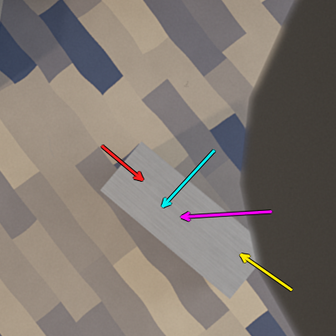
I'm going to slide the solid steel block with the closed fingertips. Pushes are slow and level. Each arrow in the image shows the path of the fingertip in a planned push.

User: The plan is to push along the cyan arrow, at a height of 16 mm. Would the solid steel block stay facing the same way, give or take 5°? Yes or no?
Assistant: No
